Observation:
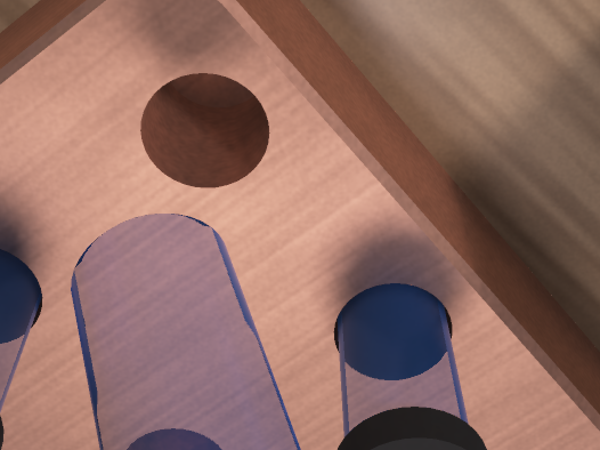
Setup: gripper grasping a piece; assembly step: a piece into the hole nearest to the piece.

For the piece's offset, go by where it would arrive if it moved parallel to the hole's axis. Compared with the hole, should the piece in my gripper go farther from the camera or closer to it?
It should go farther from the camera.
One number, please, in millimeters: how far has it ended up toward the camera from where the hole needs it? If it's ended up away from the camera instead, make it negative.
+3 mm
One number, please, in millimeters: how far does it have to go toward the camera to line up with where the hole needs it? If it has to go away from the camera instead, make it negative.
-3 mm
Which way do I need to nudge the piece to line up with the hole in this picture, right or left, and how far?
Right, 3 mm
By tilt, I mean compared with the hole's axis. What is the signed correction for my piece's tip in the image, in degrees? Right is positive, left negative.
19°
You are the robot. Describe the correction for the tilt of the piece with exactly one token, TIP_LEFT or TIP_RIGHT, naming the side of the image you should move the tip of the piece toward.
TIP_RIGHT
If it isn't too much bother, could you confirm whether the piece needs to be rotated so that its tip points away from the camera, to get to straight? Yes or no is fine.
Yes
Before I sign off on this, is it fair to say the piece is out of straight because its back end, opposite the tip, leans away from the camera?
Yes
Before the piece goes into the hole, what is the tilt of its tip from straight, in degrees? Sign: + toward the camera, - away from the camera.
+5°
